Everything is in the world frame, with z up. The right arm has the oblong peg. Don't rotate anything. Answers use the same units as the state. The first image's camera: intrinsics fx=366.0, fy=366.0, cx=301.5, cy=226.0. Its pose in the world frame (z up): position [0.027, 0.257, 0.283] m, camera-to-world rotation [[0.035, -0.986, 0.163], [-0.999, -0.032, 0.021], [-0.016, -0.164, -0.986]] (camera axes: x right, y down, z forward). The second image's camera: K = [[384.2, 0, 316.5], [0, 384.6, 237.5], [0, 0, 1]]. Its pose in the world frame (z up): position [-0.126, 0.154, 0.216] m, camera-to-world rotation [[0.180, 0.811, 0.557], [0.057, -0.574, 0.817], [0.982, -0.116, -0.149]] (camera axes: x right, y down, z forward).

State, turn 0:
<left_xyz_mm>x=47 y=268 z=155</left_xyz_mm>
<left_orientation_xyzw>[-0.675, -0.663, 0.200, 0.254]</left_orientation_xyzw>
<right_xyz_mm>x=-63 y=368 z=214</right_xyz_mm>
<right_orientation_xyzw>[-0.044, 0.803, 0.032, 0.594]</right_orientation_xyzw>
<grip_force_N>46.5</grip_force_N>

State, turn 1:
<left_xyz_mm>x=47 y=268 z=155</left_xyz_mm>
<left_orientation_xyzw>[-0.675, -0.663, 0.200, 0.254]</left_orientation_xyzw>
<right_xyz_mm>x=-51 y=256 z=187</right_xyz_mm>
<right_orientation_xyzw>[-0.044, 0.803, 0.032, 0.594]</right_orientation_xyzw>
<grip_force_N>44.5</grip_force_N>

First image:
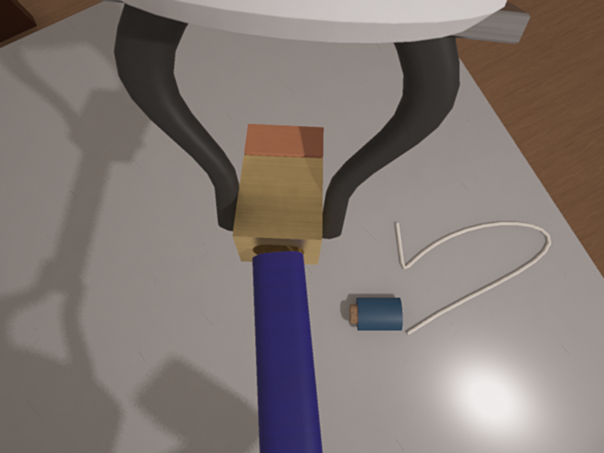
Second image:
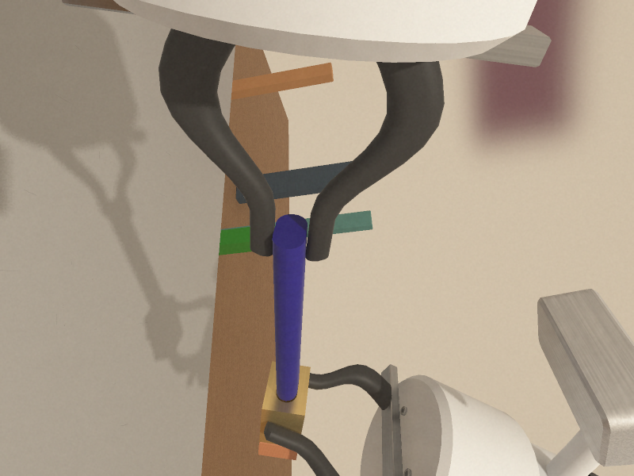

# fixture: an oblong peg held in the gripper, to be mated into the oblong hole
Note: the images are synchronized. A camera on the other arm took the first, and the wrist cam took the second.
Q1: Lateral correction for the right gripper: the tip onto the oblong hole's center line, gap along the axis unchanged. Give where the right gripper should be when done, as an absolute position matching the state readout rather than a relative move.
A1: x=-51 y=256 z=187
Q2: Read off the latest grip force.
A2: 44.5 N
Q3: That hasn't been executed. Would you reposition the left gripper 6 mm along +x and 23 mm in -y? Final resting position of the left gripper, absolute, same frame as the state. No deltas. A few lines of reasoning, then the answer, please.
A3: Now at x=47 y=268 z=155
Move by x=6 y=-23 z=0
x: 47 + 6 = 53
y: 268 - 23 = 245
z: 155 + 0 = 155
=> x=53 y=245 z=155
